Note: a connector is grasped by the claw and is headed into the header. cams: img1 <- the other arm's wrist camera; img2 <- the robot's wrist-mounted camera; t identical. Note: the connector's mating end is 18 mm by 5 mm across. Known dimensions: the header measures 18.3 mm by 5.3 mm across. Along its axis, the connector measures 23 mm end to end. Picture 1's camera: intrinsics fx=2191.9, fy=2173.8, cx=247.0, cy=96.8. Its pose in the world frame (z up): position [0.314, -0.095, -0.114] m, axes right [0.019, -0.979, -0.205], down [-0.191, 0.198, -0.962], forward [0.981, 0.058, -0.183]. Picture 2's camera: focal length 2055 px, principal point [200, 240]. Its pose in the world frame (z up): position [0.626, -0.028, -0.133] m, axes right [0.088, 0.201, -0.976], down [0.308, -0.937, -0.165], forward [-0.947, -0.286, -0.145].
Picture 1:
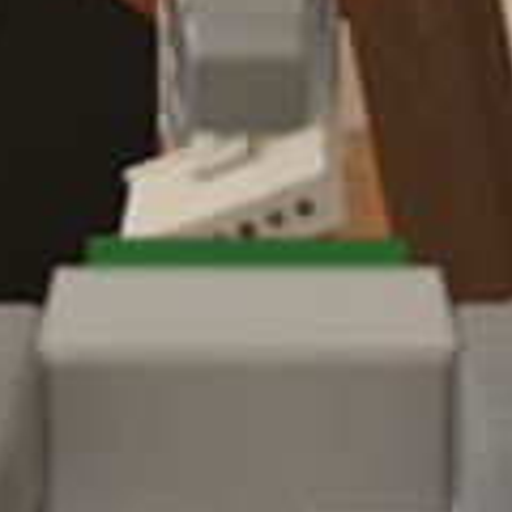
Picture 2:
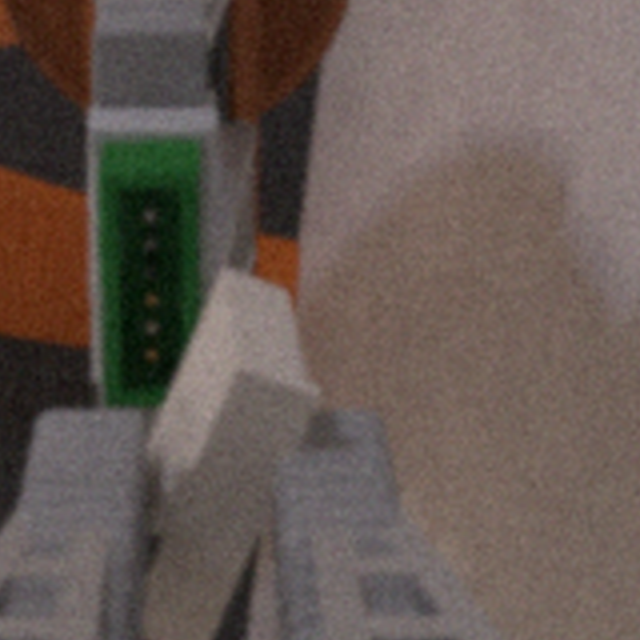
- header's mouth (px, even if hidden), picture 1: [247, 292]
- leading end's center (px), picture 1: [233, 236]
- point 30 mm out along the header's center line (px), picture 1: [247, 160]
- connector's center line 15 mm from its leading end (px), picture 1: [235, 183]
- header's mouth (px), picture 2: [150, 292]
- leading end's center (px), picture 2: [208, 385]
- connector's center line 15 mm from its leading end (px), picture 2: [215, 468]
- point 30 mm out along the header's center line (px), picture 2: [139, 425]
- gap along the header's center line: 25 mm
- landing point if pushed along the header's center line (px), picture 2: [208, 278]
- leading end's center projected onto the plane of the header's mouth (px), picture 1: [230, 357]

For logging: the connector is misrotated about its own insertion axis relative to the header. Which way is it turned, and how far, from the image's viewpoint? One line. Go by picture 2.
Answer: clockwise 22 degrees

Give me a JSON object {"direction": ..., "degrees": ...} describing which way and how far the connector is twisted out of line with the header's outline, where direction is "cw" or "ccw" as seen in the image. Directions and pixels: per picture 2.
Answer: {"direction": "cw", "degrees": 22}

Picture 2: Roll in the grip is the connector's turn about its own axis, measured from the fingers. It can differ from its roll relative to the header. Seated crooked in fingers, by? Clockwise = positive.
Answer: +22°

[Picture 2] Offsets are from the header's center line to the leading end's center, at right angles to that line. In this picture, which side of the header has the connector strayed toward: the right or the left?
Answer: It has strayed toward the right.

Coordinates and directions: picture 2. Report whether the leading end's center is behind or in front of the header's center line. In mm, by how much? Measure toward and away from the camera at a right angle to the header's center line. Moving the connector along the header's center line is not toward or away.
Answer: 1 mm in front

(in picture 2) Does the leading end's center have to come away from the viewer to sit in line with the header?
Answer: yes

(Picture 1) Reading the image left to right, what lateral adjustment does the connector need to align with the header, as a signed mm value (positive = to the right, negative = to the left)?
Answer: +1 mm

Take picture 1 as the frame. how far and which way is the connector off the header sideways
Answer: 1 mm left

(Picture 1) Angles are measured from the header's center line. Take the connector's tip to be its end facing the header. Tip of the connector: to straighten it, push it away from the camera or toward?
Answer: Away

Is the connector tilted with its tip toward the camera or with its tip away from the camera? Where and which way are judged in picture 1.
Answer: It's tilted 2° with its tip toward the camera.

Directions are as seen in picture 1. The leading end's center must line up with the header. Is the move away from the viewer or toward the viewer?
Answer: toward

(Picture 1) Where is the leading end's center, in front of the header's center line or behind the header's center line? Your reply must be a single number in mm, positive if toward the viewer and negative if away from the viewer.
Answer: -5
